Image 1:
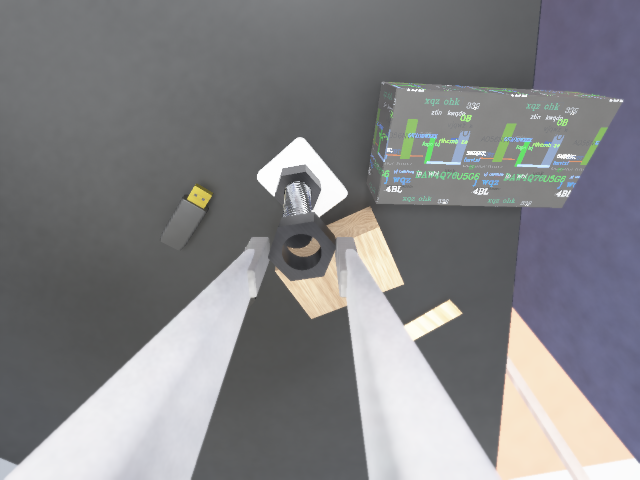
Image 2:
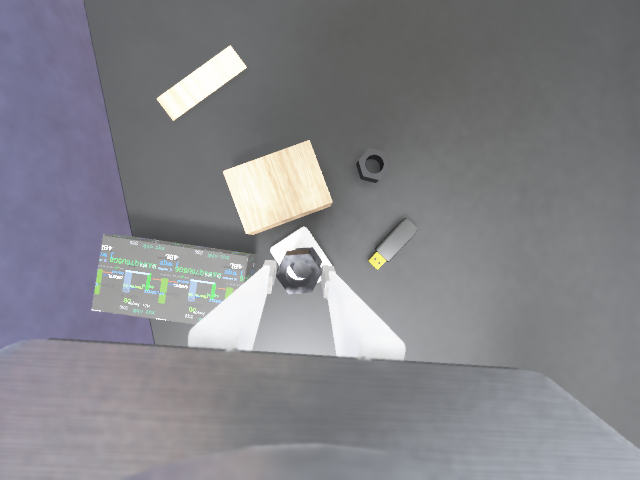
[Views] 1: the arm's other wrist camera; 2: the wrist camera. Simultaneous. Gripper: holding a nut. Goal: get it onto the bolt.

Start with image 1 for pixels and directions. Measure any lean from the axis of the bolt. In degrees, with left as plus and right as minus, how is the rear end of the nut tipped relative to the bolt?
+3°

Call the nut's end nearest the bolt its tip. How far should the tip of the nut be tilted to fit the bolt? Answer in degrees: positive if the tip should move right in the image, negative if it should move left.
-3°

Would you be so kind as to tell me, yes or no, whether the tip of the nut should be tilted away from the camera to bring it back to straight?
No

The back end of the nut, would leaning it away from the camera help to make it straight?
Yes
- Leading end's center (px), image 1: (303, 240)
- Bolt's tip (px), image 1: (296, 236)
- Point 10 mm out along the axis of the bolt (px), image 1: (296, 248)
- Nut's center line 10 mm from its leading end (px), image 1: (302, 249)
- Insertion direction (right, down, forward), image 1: [-0.05, -0.55, 0.83]
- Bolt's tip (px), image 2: (303, 267)
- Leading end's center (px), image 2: (299, 268)
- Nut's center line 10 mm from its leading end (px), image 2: (299, 272)
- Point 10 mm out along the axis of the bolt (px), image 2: (303, 268)
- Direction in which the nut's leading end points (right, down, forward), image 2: [-0.06, -0.20, 0.98]
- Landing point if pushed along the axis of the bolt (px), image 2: (299, 267)
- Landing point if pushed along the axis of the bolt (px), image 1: (303, 235)

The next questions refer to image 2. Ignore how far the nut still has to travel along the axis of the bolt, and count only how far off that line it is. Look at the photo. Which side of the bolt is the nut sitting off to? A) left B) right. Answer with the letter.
A

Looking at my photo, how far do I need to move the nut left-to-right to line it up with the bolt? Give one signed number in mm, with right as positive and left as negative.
+3.2 mm
